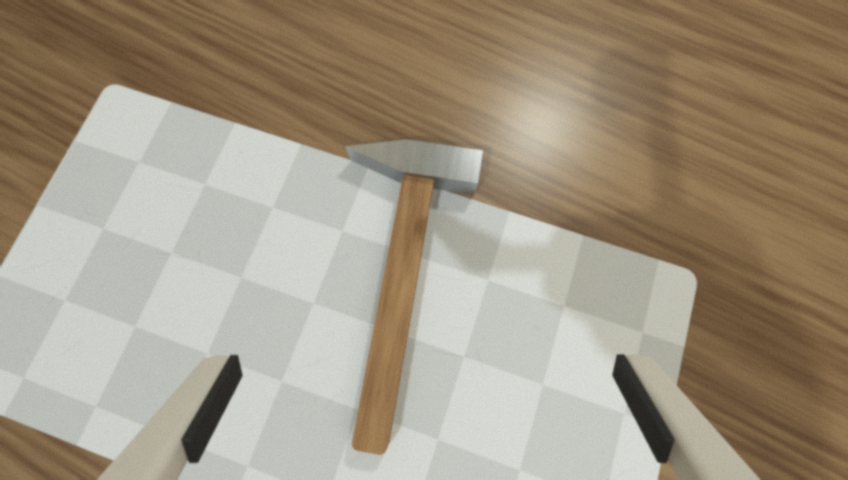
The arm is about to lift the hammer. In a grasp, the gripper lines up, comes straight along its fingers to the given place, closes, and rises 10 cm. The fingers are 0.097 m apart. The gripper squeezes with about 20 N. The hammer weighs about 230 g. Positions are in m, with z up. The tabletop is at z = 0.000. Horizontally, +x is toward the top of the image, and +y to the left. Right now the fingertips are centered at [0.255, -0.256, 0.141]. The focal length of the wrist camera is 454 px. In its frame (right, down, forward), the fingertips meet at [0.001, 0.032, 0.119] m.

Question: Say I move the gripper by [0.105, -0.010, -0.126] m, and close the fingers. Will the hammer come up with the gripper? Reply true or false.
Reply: true

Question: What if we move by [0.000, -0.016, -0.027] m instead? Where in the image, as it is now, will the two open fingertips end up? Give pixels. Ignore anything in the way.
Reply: [323, 362] and [629, 362]

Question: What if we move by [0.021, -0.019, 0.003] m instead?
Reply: [316, 283] and [681, 282]

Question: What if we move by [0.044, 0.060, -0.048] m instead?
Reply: [146, 244] and [396, 243]

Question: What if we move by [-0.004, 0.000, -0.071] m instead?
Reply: [308, 371] and [545, 371]
